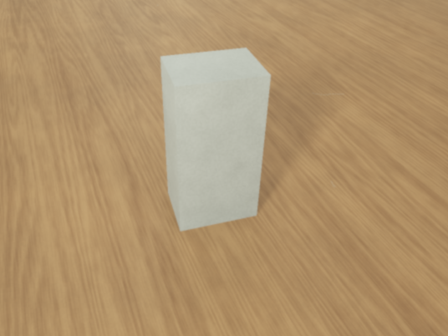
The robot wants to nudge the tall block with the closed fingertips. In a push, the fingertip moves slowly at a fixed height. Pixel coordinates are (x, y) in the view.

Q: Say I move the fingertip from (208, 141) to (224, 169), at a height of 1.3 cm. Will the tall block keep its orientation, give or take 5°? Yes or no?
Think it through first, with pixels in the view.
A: In the view, it goes mostly down.
The center of mass is at (212, 142). Projected to the push's height, it's at (211, 180).
The push's line passes right of the center of mass.
Pushing down, right of the center of mass, turns it clockwise.
Answer: No
